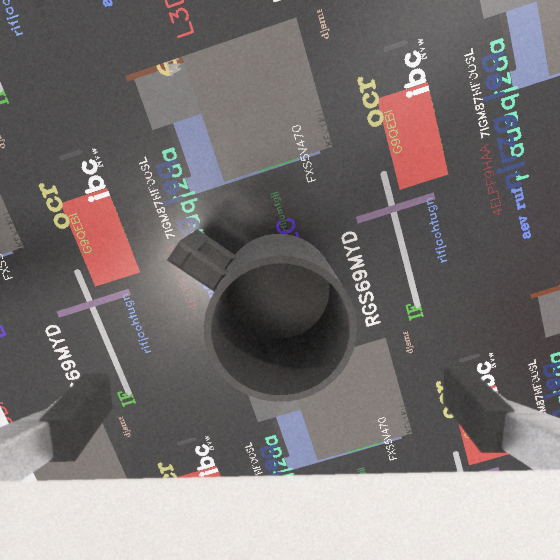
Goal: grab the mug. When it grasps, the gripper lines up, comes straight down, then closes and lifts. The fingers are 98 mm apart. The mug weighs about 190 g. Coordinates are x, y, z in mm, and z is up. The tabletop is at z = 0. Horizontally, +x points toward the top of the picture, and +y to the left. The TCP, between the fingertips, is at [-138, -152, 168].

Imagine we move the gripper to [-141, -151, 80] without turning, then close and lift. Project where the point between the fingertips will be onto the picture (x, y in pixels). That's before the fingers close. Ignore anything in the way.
[274, 311]

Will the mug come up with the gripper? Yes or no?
Yes
